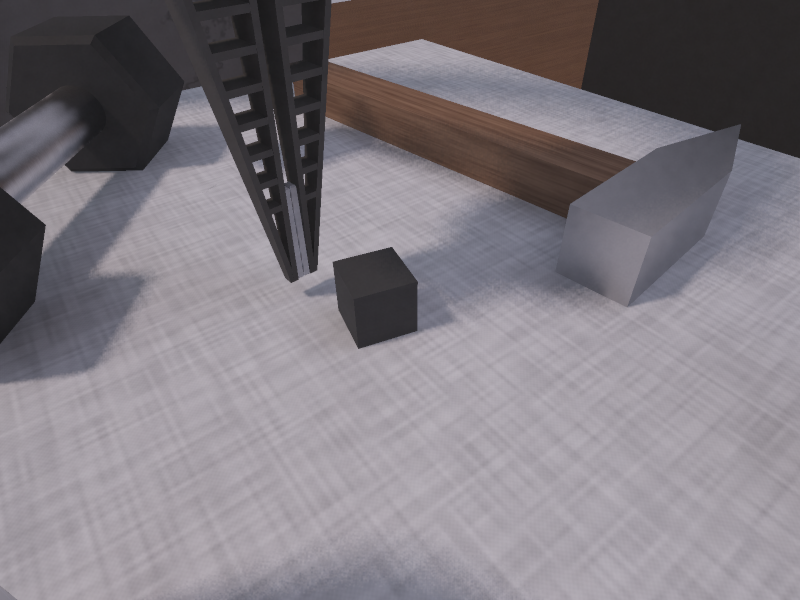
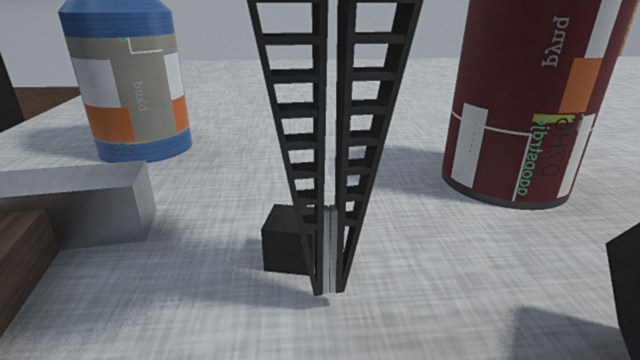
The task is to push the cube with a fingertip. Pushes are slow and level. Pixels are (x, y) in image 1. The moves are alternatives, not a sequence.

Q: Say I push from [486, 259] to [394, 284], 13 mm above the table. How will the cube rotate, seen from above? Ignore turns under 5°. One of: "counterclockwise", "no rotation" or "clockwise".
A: no rotation

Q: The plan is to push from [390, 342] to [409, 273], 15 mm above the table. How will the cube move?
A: It slides, and turns counterclockwise by about 40° (seen from above).

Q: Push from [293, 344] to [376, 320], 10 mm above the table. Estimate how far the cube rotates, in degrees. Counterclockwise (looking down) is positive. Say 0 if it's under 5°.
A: 42

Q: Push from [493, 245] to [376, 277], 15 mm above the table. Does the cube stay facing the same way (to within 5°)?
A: No

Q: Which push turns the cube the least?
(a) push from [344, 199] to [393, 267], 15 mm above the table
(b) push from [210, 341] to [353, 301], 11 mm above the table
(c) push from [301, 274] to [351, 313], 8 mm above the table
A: (b)

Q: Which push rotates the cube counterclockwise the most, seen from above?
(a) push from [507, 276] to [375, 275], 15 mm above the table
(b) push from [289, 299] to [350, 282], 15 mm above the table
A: (a)
